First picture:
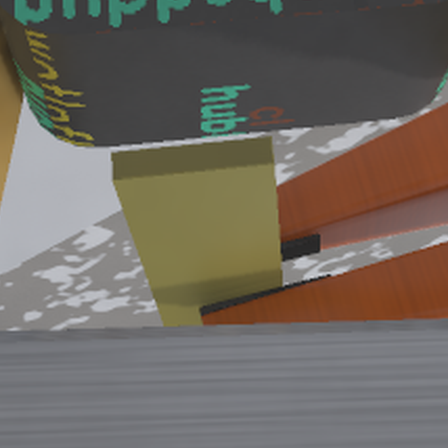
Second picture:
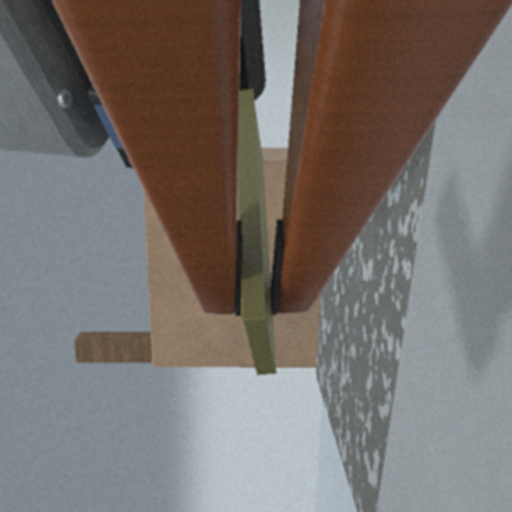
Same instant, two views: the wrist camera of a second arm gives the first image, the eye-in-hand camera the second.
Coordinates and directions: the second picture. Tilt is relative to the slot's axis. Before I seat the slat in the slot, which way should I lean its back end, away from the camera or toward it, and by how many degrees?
Away from the camera, by 5 degrees.
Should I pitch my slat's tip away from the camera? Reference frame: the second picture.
No.
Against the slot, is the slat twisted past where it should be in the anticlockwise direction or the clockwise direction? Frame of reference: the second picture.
anticlockwise
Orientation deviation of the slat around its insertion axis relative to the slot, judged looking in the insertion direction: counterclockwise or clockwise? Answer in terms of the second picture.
counterclockwise
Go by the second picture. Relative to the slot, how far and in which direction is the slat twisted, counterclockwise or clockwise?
It's twisted 2° counterclockwise.
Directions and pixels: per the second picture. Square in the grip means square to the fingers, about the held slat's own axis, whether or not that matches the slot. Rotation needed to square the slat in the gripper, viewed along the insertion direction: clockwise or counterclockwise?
Clockwise
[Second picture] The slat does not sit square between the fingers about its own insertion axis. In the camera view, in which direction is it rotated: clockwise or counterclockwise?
Counterclockwise
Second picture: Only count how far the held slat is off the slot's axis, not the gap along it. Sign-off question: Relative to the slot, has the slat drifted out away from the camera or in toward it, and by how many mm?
In toward the camera, 2.4 mm
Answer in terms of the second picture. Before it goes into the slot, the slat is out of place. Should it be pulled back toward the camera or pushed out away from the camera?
Pushed out
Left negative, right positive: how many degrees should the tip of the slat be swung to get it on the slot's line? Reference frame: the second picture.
-5°
